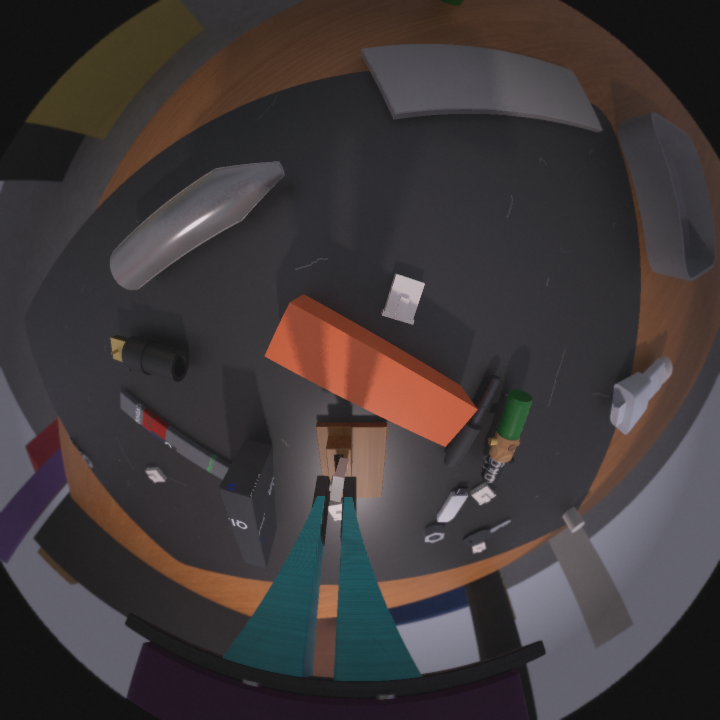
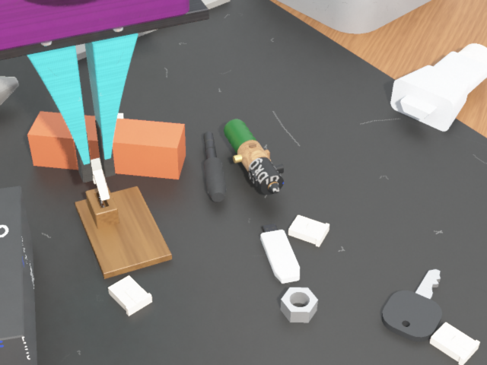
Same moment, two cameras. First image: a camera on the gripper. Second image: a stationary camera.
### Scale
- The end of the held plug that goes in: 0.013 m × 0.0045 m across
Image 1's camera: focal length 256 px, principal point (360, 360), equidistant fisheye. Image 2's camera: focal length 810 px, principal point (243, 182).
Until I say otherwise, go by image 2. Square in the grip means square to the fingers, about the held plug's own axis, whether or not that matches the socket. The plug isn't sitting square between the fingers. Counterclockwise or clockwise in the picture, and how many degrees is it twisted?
Clockwise, 9.4°
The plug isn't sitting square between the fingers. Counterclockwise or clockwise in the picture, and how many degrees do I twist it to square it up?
Counterclockwise, 9.4°
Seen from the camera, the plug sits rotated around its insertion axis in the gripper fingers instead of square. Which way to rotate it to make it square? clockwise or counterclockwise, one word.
counterclockwise
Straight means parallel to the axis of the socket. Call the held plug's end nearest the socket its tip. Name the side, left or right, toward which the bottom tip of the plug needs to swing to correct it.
left
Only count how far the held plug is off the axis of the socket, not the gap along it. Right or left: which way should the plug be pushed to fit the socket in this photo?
It should be pushed to the left.
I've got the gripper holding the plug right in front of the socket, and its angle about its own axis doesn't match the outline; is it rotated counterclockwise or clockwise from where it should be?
It's rotated 8.8° clockwise from where it should be.
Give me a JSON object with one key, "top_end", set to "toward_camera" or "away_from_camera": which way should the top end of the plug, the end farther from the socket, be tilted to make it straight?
{"top_end": "toward_camera"}
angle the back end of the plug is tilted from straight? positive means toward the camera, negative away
-12.9°
